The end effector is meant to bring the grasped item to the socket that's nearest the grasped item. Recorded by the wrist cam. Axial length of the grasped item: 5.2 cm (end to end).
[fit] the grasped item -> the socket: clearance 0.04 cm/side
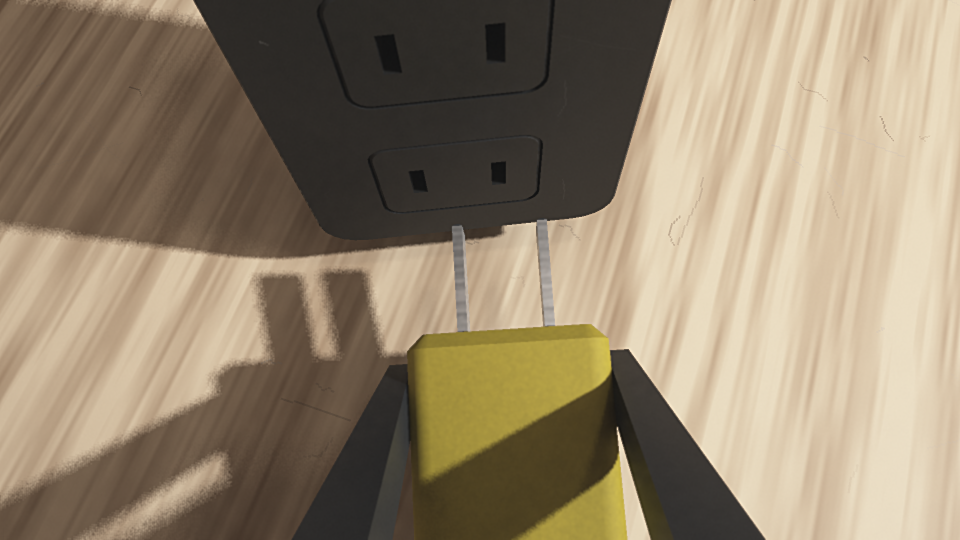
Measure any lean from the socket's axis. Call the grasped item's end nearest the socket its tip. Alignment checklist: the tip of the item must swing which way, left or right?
left

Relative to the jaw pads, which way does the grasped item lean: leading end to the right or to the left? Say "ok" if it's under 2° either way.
ok

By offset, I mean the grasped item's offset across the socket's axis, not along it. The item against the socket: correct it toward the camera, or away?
toward the camera

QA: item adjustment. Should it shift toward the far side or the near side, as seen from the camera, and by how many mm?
Near side, 1 mm

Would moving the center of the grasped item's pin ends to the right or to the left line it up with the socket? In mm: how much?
left, 6 mm

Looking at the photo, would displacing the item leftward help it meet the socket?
Yes

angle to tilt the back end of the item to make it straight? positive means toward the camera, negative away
+10°

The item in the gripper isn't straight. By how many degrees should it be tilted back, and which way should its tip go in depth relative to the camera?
10°, tip away from the camera
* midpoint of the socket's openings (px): [458, 177]
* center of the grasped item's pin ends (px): [499, 225]
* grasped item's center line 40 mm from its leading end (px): [517, 496]
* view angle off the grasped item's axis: 75°
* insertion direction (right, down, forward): [-0.10, -0.92, 0.37]
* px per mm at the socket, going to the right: 6.4
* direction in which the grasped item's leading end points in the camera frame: [-0.06, -0.98, 0.20]
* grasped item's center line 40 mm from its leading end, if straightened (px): [532, 496]
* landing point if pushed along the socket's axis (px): [493, 176]
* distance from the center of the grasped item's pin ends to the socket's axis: 6 mm
